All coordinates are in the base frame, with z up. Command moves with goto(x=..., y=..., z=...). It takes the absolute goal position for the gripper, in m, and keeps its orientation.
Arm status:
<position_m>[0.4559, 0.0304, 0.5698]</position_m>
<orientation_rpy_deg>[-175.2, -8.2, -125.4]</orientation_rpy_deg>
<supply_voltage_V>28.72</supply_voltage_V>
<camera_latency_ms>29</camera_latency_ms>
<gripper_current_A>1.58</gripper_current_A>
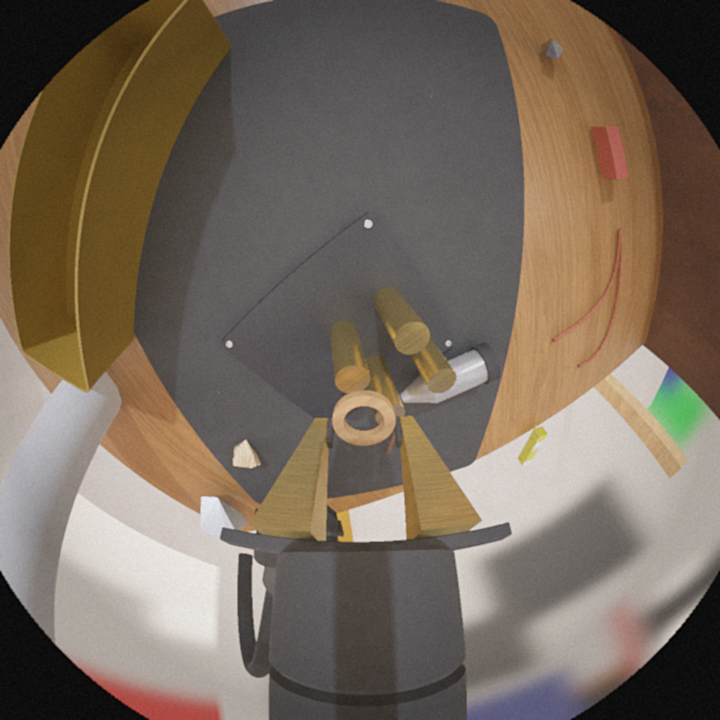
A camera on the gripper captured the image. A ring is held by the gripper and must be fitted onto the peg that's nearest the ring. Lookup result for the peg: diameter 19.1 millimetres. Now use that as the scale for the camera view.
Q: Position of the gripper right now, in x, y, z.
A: [0.4559, 0.0304, 0.5698]

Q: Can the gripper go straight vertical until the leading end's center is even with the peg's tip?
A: goto(x=0.4559, y=0.0304, z=0.5497)

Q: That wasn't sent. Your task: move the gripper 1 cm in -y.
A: goto(x=0.4559, y=0.0204, z=0.5698)
